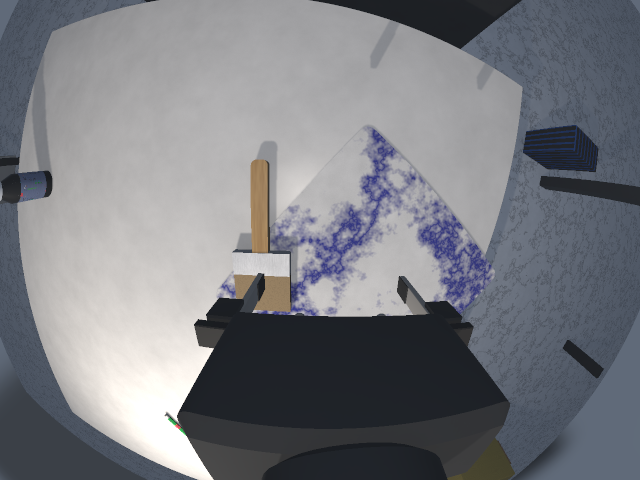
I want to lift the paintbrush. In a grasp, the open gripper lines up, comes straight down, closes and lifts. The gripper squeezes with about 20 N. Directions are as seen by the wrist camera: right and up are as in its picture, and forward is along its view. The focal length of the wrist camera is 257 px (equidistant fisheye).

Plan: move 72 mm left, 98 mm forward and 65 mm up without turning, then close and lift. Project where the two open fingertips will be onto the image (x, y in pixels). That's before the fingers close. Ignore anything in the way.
(221, 207) and (304, 208)

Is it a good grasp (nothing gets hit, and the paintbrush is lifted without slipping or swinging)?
Yes

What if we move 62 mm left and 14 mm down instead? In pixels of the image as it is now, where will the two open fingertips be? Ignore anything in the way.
(187, 296) and (309, 305)

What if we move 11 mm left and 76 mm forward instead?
(269, 268) and (364, 271)
